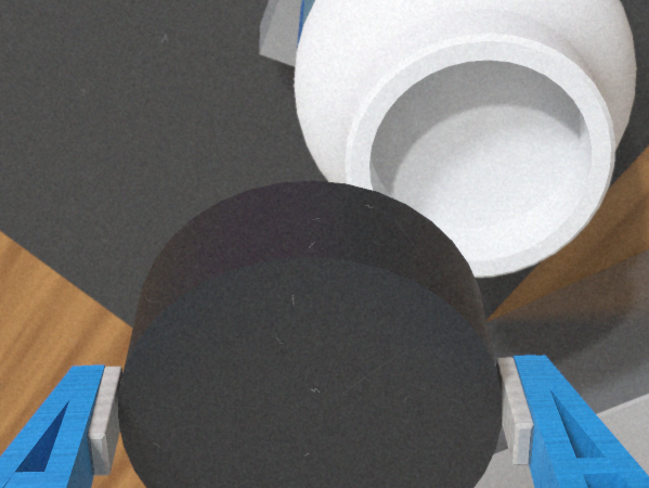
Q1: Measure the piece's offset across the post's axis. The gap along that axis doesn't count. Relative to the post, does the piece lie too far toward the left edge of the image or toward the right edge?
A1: It lies too far toward the left edge.

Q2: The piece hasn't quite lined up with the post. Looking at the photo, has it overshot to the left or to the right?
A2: It has overshot to the left.

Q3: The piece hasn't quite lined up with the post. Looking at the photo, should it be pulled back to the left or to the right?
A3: It should be pulled back to the right.

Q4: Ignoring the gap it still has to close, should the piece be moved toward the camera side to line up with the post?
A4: Yes

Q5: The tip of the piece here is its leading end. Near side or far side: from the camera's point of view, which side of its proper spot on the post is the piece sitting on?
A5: Far side

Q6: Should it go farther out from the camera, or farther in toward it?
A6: Farther in toward the camera, 8.4 mm.
